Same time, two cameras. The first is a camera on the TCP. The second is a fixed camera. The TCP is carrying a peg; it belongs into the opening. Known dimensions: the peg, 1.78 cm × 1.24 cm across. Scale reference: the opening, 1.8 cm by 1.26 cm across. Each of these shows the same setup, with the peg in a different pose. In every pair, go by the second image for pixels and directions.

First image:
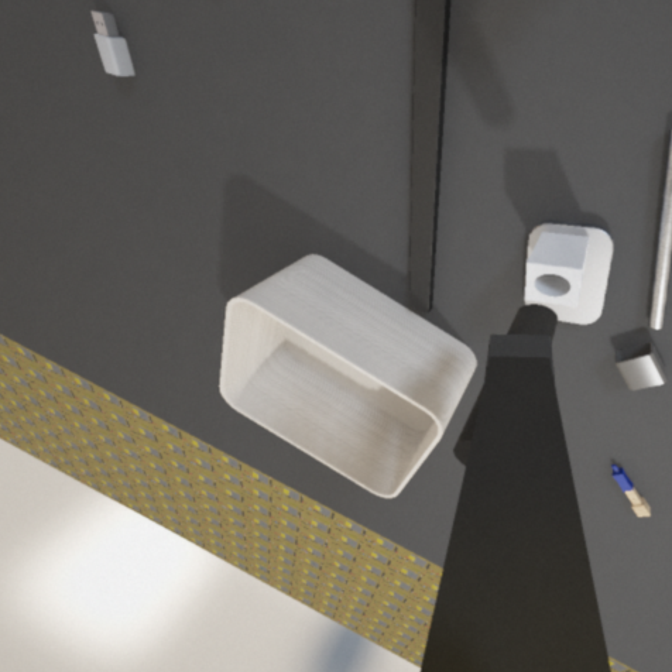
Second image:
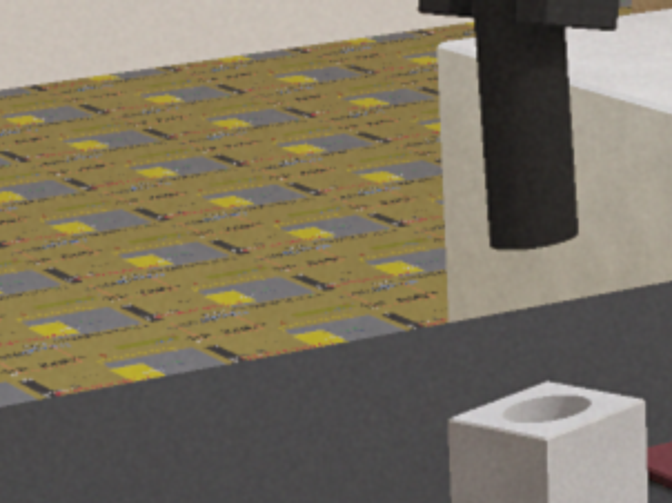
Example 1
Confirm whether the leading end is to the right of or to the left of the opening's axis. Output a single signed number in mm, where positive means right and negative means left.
-1.1

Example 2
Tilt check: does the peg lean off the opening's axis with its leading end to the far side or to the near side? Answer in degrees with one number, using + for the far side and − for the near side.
-1.6

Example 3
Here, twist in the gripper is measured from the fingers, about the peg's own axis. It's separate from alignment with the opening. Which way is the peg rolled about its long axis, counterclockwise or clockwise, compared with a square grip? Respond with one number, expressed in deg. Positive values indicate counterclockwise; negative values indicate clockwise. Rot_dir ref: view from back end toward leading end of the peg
0.0

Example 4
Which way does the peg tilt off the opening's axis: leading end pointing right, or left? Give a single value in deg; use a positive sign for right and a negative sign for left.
+1.8

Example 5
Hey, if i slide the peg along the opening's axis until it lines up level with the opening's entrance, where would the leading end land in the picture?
(540, 411)

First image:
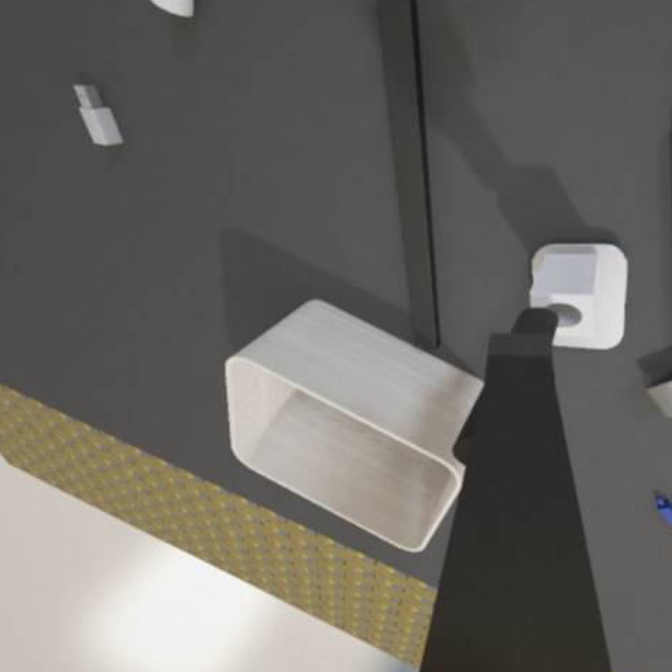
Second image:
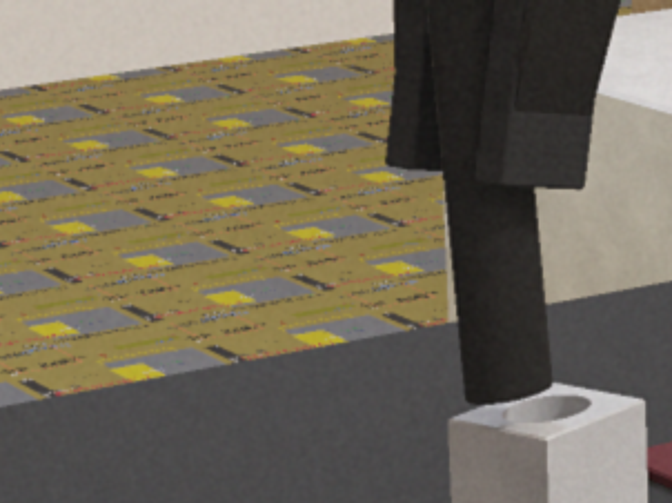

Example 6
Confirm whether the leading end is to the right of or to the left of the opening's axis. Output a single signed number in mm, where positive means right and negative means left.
-6.1

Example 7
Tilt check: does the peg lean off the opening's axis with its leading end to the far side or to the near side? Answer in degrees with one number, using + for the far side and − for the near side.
-2.4

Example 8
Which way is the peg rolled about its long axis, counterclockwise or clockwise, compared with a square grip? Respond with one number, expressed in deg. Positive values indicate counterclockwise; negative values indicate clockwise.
+8.6

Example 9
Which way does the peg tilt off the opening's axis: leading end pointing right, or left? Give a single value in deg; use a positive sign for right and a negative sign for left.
+3.2

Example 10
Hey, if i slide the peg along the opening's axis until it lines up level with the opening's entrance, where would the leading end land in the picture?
(510, 421)
